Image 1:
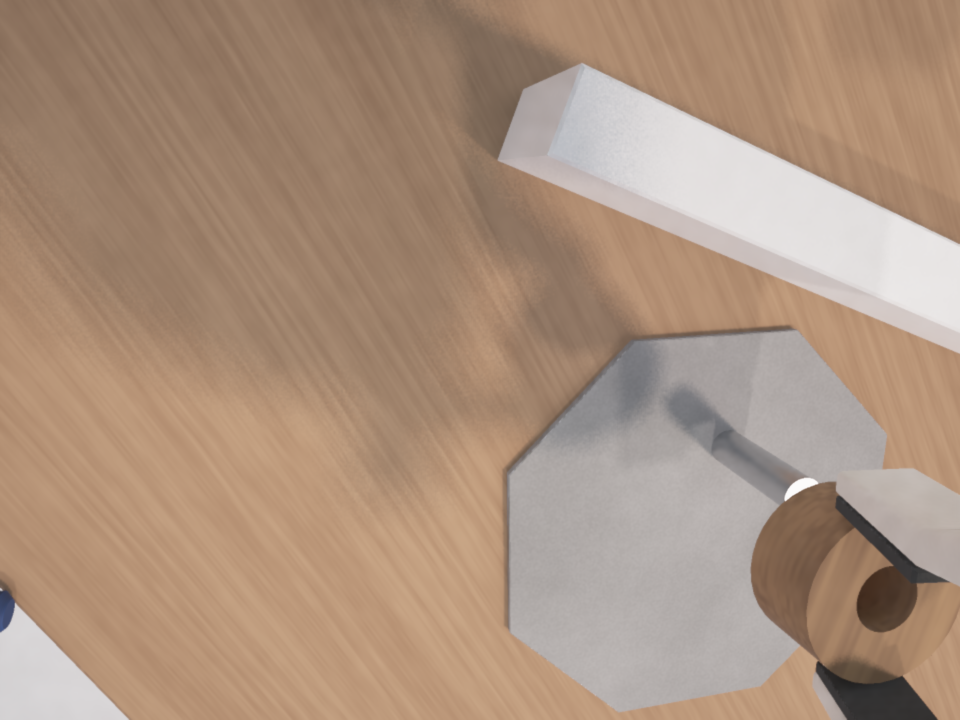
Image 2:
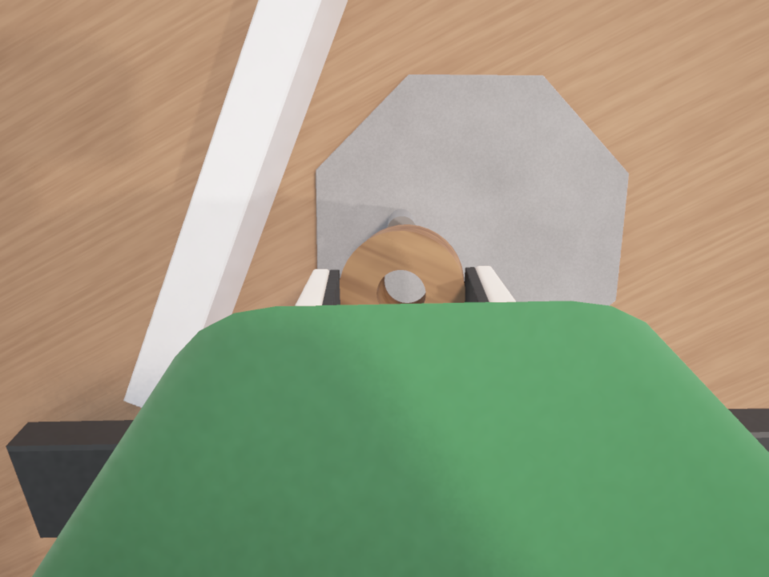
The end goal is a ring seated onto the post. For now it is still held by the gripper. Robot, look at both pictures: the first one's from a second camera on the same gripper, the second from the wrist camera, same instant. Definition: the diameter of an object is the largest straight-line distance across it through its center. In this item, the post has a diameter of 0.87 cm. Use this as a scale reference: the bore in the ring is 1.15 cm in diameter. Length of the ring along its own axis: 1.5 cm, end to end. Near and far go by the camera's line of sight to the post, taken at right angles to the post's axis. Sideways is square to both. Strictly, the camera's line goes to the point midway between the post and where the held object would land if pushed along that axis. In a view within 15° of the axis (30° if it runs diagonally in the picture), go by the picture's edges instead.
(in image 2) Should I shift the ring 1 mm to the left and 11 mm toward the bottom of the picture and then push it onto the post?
No. That move goes the wrong way. Tilt the ring's tail end 6 degrees to the right, pivoting on its leading end. Move the ring 1 mm to the left and 11 mm toward the top of the picture. Then guide it straight on.
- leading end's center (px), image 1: (822, 558)
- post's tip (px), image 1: (803, 497)
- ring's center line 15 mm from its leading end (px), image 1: (885, 598)
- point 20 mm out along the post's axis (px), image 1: (873, 544)
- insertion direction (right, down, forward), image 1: [-0.21, -0.25, 0.94]
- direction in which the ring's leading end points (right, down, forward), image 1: [-0.21, -0.15, 0.97]
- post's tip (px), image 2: (401, 231)
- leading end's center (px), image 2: (406, 281)
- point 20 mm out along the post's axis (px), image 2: (402, 239)
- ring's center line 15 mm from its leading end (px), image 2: (401, 294)
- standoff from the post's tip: 20 mm
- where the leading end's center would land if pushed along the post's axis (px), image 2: (405, 267)
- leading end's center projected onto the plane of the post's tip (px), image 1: (757, 508)
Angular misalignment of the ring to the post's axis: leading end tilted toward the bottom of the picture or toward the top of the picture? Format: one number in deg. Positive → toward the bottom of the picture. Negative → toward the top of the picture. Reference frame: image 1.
4
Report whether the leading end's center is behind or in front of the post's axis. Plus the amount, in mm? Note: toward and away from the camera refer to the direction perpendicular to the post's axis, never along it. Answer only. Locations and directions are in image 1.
in front, 8 mm
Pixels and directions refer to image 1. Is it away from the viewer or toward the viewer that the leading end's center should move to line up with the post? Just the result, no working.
away
